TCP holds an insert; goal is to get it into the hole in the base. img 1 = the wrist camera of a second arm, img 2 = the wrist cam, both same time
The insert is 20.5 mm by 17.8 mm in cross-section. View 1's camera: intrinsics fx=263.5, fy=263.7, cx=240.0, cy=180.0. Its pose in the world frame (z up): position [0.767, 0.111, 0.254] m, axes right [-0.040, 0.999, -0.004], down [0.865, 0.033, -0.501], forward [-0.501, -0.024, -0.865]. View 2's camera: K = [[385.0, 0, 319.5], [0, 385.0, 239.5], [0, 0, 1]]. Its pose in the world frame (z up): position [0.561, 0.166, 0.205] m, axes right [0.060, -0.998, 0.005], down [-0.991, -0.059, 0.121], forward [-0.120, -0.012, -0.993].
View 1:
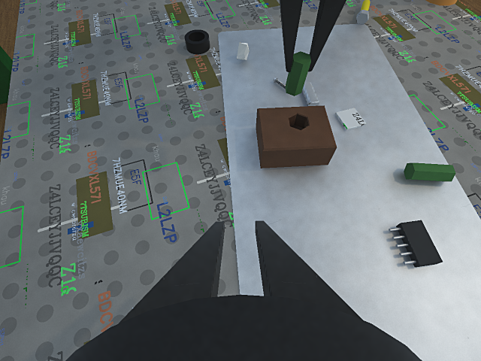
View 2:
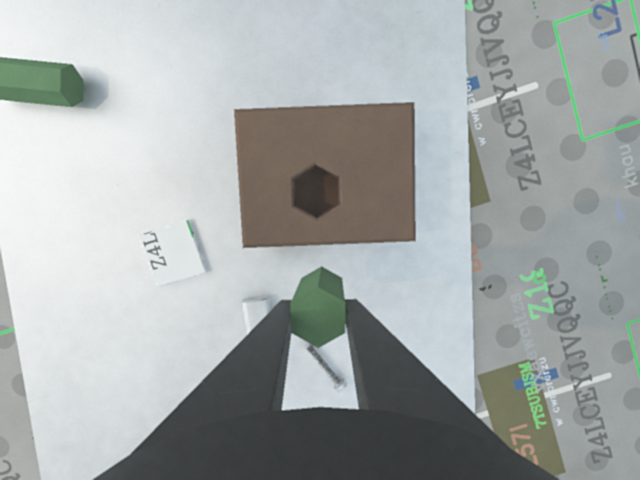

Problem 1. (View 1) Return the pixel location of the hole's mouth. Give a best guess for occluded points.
(298, 121)
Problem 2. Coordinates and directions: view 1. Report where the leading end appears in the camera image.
(293, 89)
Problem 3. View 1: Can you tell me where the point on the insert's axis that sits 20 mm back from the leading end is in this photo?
(297, 75)
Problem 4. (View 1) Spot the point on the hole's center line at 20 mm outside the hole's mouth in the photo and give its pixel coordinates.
(302, 108)
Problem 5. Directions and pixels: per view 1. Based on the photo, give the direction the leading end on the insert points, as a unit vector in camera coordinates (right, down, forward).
[-0.04, 0.48, 0.88]
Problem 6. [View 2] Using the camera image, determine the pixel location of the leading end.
(321, 289)
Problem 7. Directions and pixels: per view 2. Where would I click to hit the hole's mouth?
(316, 191)
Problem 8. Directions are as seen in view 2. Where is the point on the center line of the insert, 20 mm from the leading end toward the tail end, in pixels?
(320, 300)
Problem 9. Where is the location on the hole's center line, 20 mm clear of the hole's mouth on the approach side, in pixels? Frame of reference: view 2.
(316, 191)
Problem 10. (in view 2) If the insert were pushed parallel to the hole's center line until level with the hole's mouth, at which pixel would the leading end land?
(321, 285)
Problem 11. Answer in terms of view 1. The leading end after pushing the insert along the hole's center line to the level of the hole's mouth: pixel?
(292, 94)
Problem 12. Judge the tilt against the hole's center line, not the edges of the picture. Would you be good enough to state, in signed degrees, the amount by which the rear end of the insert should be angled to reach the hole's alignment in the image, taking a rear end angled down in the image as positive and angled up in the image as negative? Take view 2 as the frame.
+2°
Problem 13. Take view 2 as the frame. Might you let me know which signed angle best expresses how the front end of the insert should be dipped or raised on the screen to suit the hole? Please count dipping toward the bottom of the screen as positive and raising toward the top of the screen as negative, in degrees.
-2°
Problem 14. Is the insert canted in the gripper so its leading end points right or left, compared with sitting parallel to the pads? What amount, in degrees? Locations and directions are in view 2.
2° right
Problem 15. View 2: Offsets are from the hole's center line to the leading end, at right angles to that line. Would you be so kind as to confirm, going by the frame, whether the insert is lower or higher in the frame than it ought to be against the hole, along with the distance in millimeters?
Lower, 42.1 mm
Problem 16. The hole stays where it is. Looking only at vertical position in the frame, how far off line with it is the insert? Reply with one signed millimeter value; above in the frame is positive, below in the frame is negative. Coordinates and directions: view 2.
-42.1 mm
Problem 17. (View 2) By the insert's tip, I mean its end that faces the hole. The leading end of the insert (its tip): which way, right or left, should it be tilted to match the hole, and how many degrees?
Left, 2°
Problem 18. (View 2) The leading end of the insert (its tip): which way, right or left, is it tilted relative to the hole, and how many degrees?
Right, 2°
